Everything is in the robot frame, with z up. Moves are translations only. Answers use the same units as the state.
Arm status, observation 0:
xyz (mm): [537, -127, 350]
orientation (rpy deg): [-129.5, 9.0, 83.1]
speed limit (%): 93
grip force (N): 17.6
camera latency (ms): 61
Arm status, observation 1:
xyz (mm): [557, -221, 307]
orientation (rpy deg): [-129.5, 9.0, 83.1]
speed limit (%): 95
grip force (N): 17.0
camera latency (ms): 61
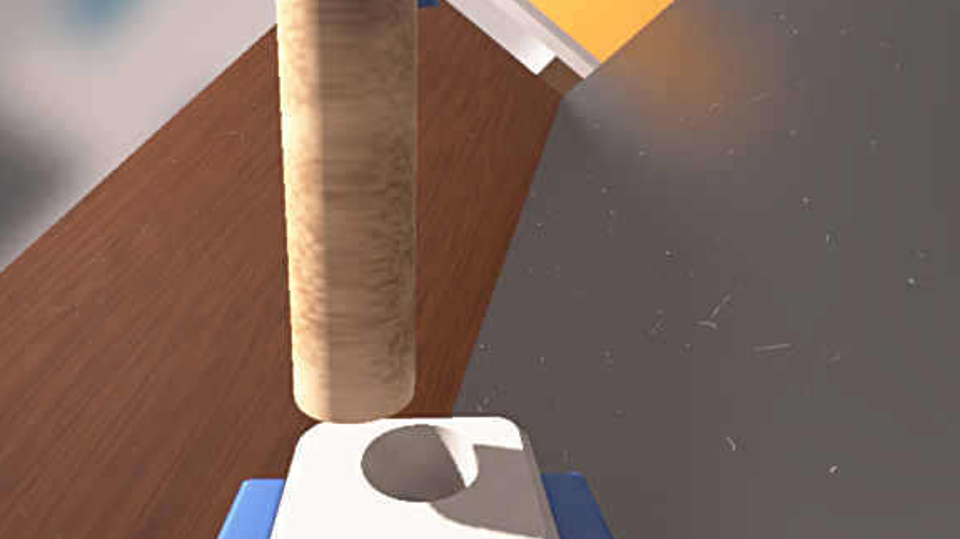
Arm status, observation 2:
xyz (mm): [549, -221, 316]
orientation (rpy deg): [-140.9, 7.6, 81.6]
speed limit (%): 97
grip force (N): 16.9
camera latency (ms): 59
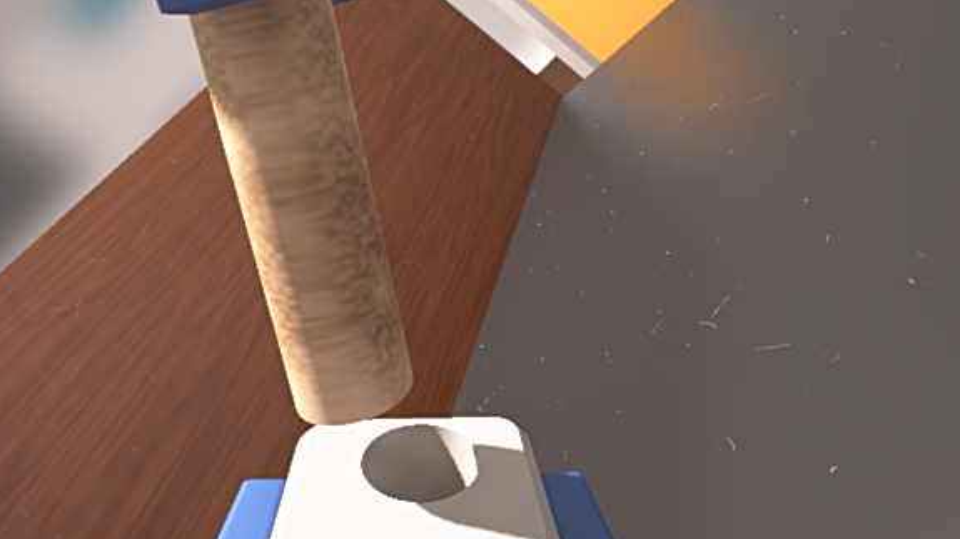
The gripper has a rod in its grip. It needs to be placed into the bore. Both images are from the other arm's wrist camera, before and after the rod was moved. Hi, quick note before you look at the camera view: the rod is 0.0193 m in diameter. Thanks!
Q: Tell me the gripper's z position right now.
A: 316
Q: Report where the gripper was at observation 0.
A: [537, -127, 350]
